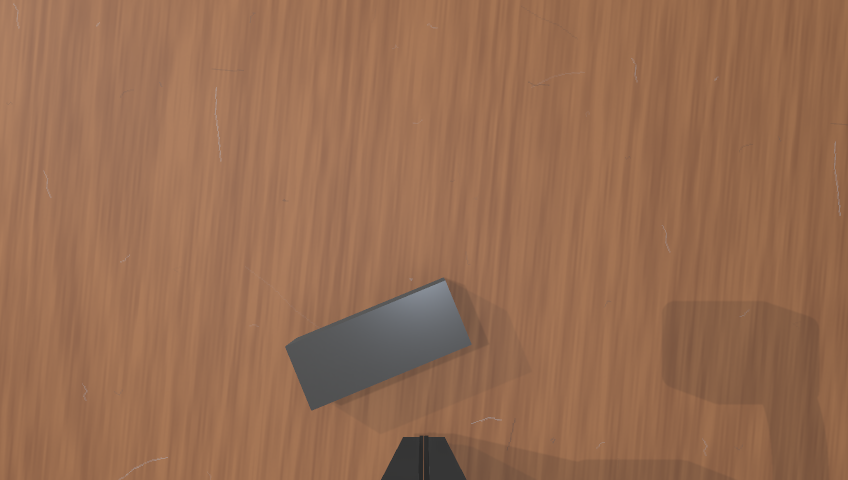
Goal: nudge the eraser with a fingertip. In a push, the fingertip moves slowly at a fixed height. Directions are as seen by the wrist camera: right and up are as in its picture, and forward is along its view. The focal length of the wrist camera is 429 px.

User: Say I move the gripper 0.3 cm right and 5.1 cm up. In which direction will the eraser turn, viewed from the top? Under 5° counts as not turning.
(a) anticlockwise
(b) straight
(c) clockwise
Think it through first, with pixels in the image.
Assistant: The push goes from (423, 444) to (433, 285).
In the image, it goes mostly up.
The center of mass is at (380, 341).
The push's line passes right of the center of mass.
Pushing up, right of the center of mass, turns it counterclockwise.
Answer: a

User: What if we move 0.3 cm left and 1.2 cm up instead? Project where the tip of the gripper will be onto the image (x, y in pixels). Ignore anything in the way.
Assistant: (413, 406)
